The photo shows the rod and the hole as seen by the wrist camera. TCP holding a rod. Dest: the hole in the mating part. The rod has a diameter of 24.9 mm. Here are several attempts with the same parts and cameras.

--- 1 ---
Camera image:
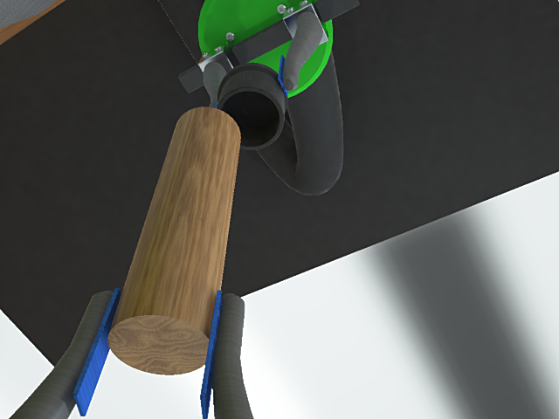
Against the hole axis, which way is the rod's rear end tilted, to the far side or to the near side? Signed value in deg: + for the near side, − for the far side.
-6
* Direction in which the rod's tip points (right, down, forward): [0.02, -0.65, 0.76]

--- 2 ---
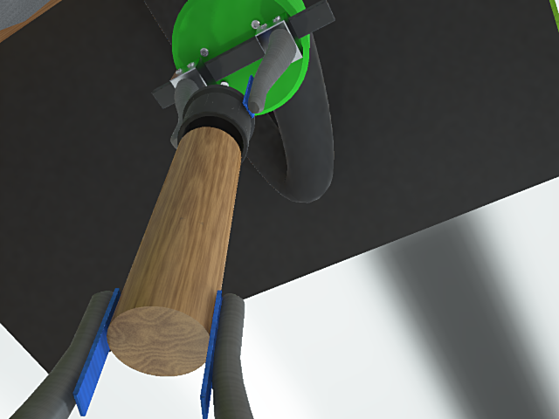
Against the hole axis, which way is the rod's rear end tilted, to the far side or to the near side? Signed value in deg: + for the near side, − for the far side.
0
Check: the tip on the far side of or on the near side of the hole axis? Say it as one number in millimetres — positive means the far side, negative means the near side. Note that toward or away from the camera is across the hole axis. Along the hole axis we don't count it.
-0.1
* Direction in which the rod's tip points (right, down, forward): [0.01, -0.57, 0.82]
